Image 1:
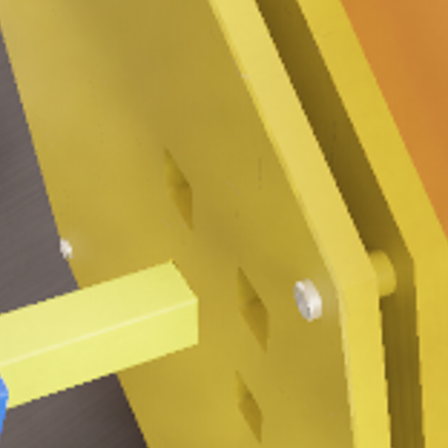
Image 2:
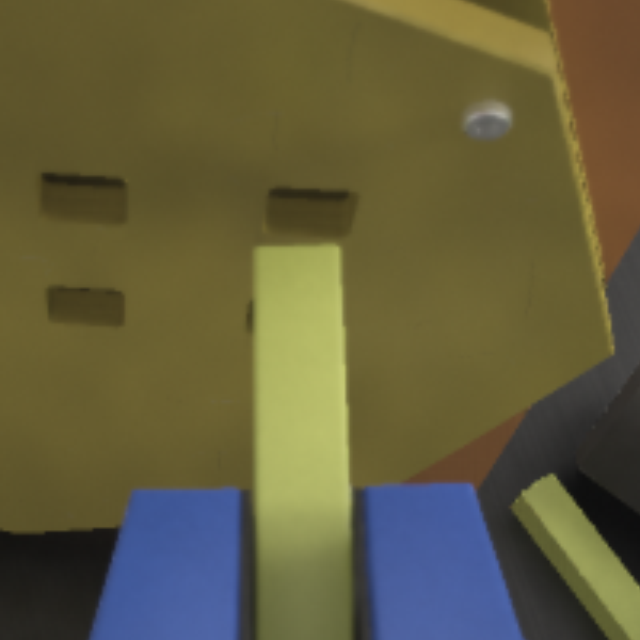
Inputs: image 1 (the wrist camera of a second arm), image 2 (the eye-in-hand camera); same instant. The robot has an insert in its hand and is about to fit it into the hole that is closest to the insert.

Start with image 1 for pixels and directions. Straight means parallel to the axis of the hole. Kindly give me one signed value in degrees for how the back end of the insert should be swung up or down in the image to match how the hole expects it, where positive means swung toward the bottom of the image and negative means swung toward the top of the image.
+2.0°

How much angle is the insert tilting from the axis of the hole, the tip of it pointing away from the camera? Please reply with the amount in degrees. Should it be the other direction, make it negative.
3.2

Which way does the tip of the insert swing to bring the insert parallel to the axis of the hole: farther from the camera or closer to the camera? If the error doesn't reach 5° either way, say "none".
none

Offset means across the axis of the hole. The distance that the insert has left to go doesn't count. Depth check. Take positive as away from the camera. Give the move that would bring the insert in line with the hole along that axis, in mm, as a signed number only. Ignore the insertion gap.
+2.3

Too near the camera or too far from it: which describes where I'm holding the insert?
Too near the camera.

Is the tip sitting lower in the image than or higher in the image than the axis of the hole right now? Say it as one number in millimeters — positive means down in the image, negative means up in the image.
-3.7

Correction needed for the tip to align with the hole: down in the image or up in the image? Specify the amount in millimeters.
3.7 mm down

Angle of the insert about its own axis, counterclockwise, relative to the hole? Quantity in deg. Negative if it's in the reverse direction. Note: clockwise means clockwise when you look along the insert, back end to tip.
7.0

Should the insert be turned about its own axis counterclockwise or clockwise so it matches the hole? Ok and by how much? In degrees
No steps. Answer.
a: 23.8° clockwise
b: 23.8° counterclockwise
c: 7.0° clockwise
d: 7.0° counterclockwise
c
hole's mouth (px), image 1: (252, 310)
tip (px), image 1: (185, 302)
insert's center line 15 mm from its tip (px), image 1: (68, 340)
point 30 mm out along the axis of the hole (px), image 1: (24, 395)
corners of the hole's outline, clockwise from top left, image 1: (237, 262), (269, 313), (266, 356), (236, 306)
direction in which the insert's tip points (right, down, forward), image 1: [0.89, -0.35, 0.30]
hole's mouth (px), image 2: (309, 213)
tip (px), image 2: (297, 267)
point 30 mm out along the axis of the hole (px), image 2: (313, 512)
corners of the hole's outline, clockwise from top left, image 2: (269, 186), (361, 191), (348, 238), (261, 234)
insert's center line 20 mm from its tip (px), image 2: (301, 470)
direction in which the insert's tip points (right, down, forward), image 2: [-0.01, -0.76, 0.65]
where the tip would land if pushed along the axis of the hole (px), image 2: (297, 190)
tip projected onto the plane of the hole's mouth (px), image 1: (247, 279)

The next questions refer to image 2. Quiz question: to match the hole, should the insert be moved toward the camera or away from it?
Away from it
